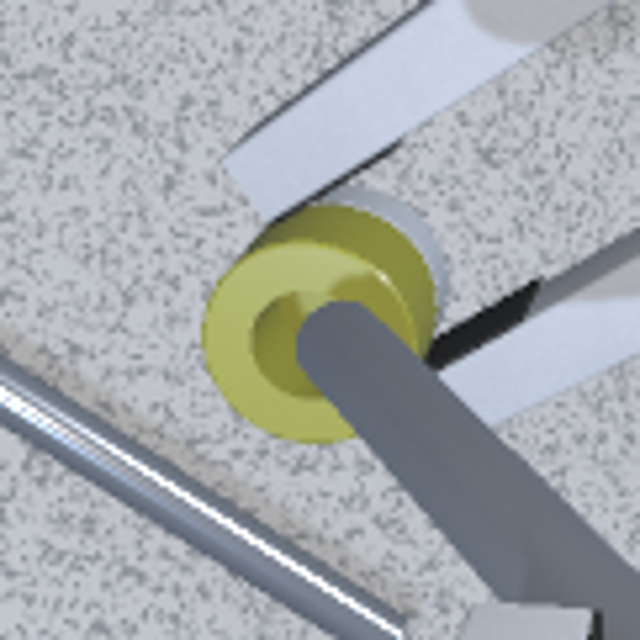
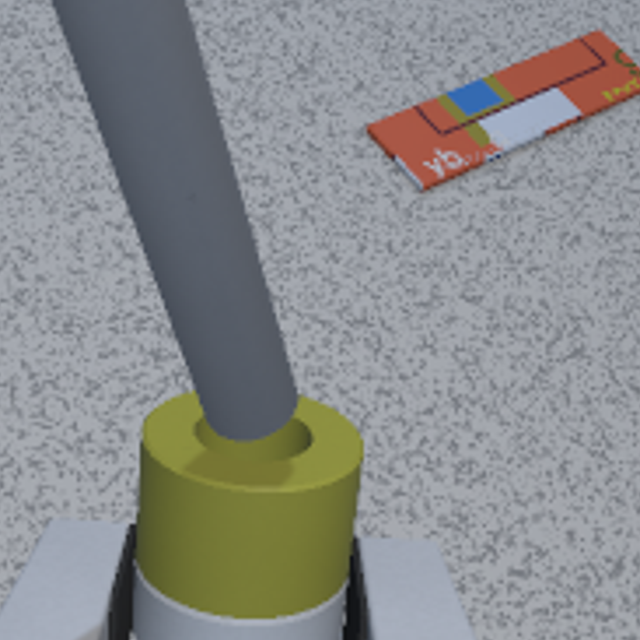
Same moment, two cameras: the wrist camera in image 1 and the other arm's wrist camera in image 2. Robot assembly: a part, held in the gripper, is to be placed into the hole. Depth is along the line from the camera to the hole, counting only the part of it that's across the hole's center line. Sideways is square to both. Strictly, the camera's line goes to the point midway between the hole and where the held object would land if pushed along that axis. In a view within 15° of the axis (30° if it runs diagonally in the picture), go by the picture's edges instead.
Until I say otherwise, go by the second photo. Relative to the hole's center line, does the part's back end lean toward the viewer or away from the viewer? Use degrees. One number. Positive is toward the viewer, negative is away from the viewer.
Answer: +24
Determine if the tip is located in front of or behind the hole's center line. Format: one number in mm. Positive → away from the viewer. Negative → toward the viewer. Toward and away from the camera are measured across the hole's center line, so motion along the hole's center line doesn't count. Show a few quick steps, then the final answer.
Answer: The second photo: tip at [251, 403], hole at [253, 432]
The first photo: tip at [339, 343], hole at [308, 346]
Let g be the gap along the axis, d the offset away from the second photo's camera, and s the offset to the right in the second photo
s ≈ -0.5 mm
In the second photo it looks 2.9 mm out along the axis: 0.89 g + 0.45 d = 2.9
In the first photo it looks -2.0 mm out along the axis: 0.4 g + 0.84 d - 0.37 s = -2.0
Solving: g = 6.0 mm, d = -5.5 mm
=> -5.5
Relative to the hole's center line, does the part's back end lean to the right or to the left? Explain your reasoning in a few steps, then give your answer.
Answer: Tip at [251, 403]
30 mm back along its center line: [175, 170]
If it were straight, that would be at [277, 105]
The difference has a component of 91.8 px to the left
At about 11.44 px/mm, that's 91.8 / 11.44 = 8.0 mm
Its back end leans asin(8.0 / 30) = 15° that way, so its tip points to the right
=> Left
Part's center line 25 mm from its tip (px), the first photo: [416, 425]
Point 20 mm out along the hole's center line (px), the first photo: [265, 413]
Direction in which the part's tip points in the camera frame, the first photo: [-0.46, -0.33, 0.83]
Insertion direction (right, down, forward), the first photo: [0.02, -0.35, 0.94]
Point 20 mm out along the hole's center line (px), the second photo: [269, 253]
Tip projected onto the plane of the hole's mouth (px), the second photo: [246, 456]
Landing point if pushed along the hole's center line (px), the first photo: [350, 324]
